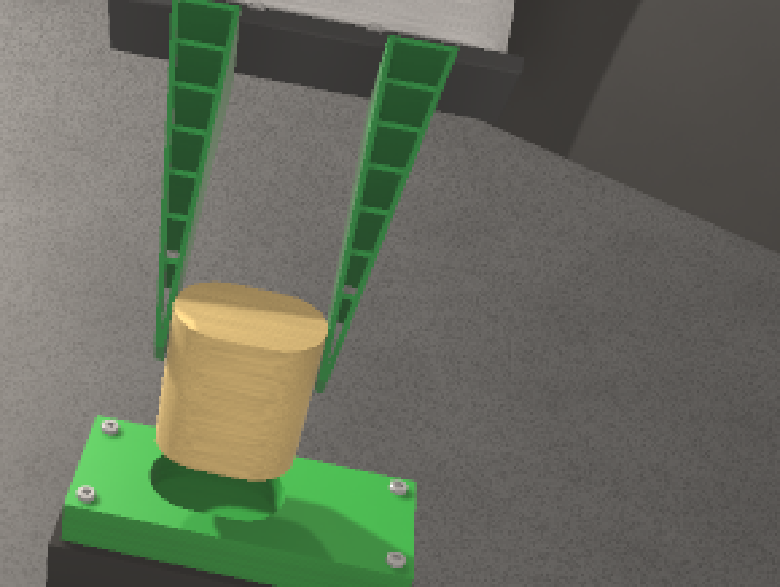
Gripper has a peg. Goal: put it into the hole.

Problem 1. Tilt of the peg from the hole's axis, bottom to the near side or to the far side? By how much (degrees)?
0°

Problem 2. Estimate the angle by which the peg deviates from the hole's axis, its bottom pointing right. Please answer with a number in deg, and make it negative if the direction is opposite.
0

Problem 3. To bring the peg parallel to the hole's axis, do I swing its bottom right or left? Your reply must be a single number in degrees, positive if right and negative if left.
0

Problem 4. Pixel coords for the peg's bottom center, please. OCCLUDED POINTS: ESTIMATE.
[224, 444]

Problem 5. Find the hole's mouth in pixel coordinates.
[217, 483]

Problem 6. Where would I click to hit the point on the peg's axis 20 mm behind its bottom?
[236, 389]

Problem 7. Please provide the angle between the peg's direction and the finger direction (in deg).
59°

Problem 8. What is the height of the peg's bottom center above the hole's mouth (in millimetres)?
15.6 mm

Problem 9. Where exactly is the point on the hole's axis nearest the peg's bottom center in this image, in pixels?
[225, 444]

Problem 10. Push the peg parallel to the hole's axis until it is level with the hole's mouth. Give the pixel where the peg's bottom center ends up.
[217, 483]

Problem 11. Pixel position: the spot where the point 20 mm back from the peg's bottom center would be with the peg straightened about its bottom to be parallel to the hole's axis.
[236, 389]
